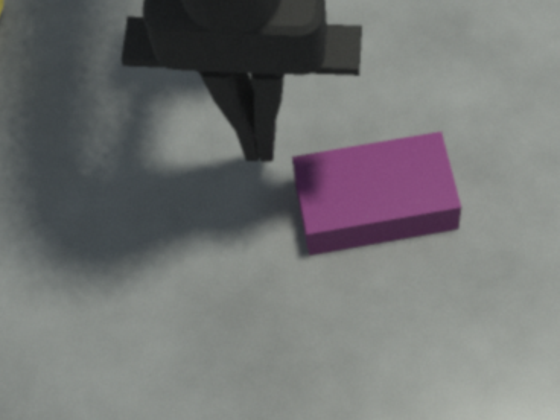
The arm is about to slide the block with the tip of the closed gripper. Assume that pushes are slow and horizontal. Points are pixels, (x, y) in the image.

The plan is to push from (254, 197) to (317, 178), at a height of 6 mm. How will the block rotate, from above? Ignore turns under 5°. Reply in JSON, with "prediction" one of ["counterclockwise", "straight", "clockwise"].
{"prediction": "clockwise"}
